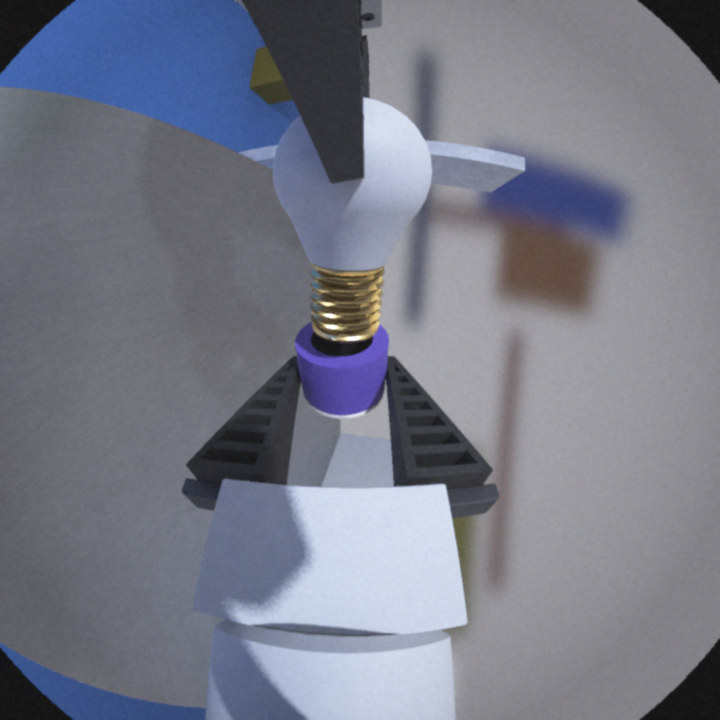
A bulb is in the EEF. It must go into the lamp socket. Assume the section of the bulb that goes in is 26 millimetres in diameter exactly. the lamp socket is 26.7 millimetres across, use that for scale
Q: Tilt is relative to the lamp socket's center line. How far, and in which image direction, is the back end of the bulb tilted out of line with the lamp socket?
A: 3° to the right
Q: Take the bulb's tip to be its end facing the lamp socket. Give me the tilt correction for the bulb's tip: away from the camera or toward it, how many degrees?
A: Away from the camera, 3°
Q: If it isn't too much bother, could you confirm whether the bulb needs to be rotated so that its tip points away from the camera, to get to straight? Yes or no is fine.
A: Yes
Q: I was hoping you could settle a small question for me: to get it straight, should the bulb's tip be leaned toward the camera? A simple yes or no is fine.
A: No
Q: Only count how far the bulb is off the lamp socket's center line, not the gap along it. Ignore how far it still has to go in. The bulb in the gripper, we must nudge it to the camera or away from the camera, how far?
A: Away from the camera, 8.9 mm.
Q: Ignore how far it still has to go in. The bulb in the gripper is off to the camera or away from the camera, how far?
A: To the camera, 8.9 mm.
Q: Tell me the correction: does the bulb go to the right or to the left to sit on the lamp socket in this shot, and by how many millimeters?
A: To the left, 1.5 millimeters
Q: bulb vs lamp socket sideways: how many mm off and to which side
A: 1.5 mm, right
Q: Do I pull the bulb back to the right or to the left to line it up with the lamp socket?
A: left
